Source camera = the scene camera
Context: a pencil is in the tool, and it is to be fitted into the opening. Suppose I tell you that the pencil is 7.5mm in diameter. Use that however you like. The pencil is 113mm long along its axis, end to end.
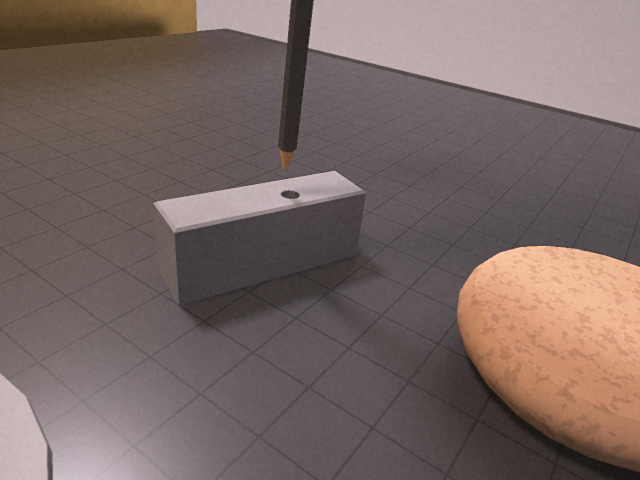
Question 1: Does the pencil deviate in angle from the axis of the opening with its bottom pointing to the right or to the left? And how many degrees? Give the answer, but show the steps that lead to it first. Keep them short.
Bottom at (284, 173)
50 mm back along its center line: (297, 50)
If it were straight, that would be at (292, 45)
The difference has a component of 4.7 px to the right
At about 2.83 px/mm, that's 4.7 / 2.83 = 1.7 mm
Its back end leans asin(1.7 / 50) = 2° that way, so its bottom points to the left
Answer: 2 degrees left
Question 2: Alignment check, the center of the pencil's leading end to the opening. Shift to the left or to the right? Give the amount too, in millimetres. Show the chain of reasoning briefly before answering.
Bottom at (284, 173), opening at (290, 194)
Gap along the axis ≈ 9.3 mm
Pushed straight in, it lands at (283, 193)
Its miss has a component of 7.1 px to the left
Scale that way ≈ 2.38 px/mm
Offset = 7.1 / 2.38 = 3.0 mm
Answer: 3.0 mm right
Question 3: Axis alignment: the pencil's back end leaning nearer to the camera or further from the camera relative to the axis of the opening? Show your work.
Bottom at (284, 173)
50 mm back along its center line: (297, 50)
If it were straight, that would be at (292, 45)
The difference has a component of 3.3 px nearer to the camera
At about 0.54 px/mm, that's 3.3 / 0.54 = 6.1 mm
Its back end leans asin(6.1 / 50) = 7° that way, so its bottom points further from the camera
Answer: Nearer
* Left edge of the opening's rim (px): (280, 193)
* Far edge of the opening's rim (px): (290, 190)
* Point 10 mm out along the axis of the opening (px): (292, 172)
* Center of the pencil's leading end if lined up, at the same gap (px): (291, 173)
